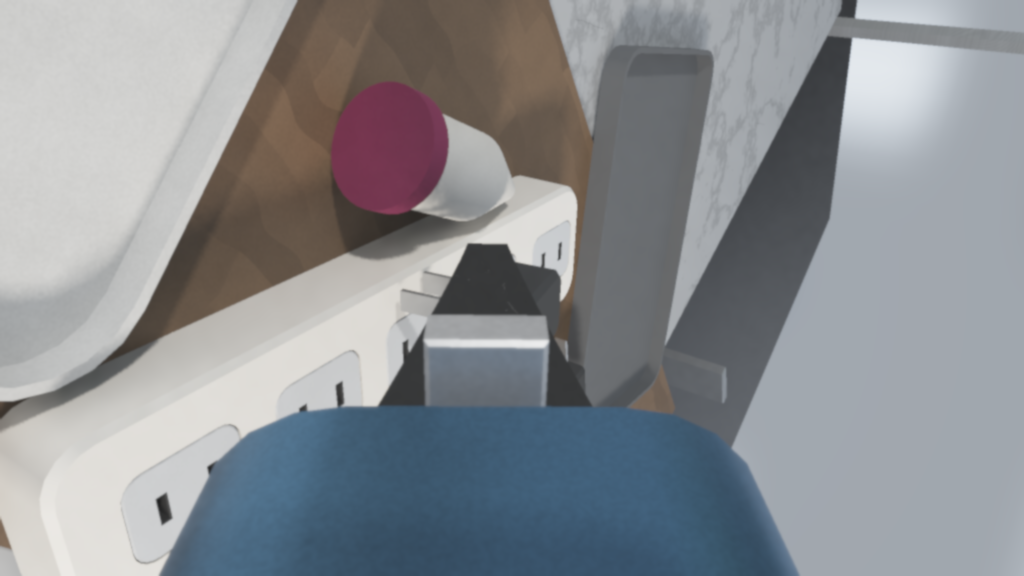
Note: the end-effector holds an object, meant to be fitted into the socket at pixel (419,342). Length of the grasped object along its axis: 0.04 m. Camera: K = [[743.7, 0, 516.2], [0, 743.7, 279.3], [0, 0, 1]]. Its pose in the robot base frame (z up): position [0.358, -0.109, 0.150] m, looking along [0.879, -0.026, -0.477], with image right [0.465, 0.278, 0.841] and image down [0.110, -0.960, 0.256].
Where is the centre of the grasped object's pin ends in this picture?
(412, 290)
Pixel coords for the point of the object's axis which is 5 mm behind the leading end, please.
(427, 293)
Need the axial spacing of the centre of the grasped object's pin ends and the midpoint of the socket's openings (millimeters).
3
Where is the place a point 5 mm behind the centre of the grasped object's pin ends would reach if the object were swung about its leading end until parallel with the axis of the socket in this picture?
(426, 294)
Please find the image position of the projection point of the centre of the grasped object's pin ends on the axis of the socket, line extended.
(426, 345)
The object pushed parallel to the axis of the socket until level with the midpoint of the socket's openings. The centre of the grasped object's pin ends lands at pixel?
(404, 287)
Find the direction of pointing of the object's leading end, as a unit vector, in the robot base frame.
[-0.16, -0.08, -0.98]
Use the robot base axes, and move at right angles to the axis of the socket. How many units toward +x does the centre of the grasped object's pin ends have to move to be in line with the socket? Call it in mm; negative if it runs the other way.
15
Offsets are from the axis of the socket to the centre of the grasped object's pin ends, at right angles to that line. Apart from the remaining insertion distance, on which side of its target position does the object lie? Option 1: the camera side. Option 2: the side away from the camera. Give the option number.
1
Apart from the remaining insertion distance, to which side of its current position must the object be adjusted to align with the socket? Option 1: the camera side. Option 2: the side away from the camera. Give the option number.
2
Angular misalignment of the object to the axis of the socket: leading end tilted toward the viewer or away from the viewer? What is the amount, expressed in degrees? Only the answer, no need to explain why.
9° toward
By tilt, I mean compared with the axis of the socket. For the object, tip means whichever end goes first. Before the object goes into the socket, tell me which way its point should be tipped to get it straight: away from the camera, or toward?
Away
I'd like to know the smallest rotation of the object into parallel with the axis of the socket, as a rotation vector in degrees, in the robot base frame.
[5, -9, 0]
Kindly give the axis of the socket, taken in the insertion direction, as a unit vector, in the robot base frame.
[0.00, 0.00, -1.00]
